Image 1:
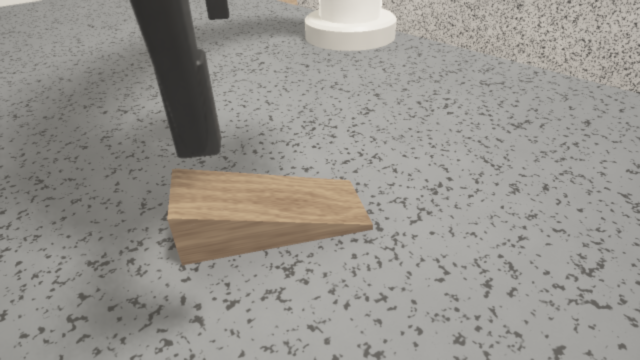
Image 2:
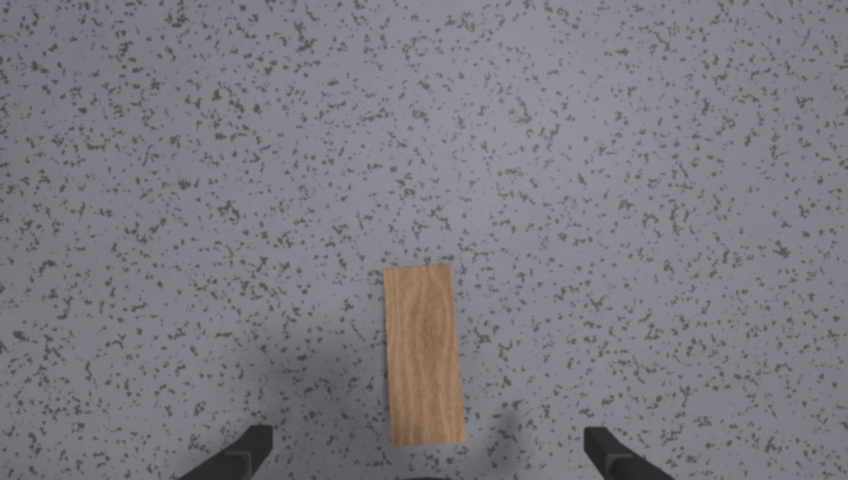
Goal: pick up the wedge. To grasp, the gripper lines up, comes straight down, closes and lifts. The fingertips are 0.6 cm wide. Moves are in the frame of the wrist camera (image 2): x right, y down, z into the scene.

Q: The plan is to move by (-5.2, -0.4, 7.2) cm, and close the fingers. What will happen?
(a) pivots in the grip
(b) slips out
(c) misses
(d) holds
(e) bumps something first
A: e

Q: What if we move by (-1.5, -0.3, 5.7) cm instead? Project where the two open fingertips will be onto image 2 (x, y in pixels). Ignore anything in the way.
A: (281, 380) and (509, 381)

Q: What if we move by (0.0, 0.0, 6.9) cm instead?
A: (318, 378) and (535, 379)
